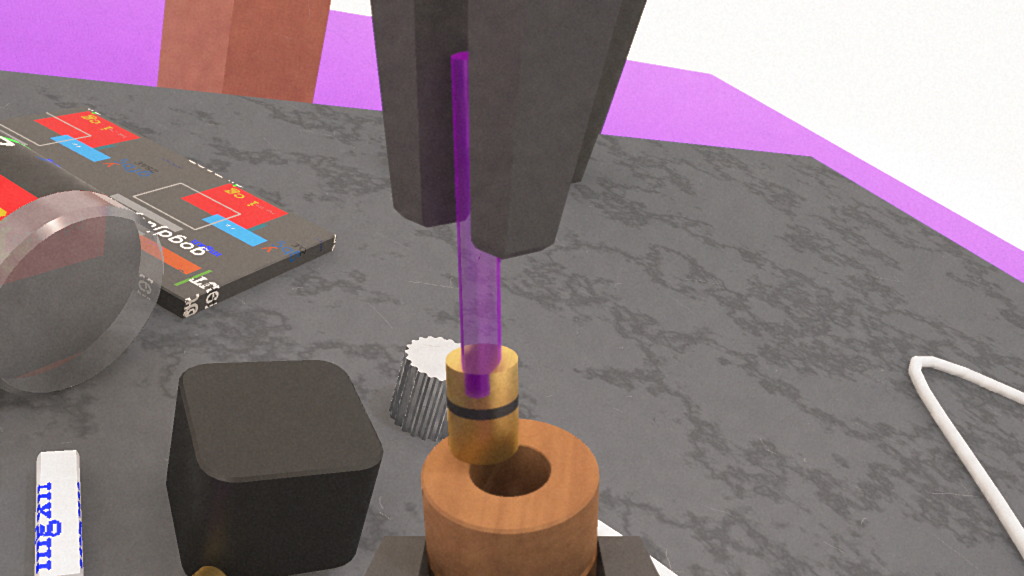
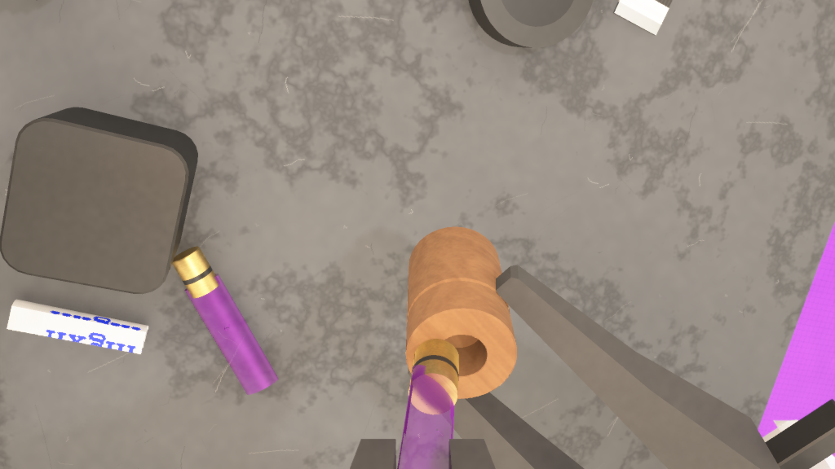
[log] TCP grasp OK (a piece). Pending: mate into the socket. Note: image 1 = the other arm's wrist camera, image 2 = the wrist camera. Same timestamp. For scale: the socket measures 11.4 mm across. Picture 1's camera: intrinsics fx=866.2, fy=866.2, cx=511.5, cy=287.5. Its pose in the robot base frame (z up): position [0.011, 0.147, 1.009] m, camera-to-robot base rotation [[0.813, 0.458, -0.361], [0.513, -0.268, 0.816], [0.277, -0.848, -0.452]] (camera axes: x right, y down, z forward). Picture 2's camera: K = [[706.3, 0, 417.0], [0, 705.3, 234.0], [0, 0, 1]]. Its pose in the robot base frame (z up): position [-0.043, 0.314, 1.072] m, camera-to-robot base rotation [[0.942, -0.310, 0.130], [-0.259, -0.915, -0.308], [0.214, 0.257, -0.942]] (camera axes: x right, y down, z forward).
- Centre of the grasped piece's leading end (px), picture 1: (483, 447)
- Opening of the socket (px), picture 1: (509, 468)
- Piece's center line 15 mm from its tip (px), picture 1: (481, 351)
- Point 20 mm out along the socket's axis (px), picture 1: (506, 344)
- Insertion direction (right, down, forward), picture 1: [0.02, 0.89, 0.45]
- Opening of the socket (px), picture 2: (461, 356)
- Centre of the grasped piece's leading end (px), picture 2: (436, 357)
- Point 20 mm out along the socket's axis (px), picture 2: (466, 417)
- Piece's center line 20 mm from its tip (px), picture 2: (431, 412)
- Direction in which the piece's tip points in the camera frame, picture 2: [0.08, -0.38, 0.92]
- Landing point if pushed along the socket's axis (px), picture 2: (436, 355)
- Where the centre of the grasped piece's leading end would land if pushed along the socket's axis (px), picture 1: (484, 451)
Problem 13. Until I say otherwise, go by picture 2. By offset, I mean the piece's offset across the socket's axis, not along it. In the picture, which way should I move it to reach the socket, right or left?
right
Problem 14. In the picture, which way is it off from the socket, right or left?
left
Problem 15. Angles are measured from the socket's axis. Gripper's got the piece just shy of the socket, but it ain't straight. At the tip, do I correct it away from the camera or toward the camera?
Toward
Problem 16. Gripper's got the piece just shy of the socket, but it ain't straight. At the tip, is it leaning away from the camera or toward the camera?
Away
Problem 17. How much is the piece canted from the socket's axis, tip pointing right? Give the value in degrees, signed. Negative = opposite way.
+4
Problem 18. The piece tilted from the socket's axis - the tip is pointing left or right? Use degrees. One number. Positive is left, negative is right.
-4
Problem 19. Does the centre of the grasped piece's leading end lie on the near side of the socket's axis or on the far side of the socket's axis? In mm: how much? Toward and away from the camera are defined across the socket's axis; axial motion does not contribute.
1 mm to the near side
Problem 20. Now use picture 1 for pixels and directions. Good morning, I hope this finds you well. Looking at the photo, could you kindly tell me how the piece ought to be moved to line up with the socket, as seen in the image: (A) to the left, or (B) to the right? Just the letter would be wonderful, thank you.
B
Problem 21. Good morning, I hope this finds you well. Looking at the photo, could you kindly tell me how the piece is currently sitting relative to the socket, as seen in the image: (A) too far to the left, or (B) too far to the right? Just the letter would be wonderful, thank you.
A
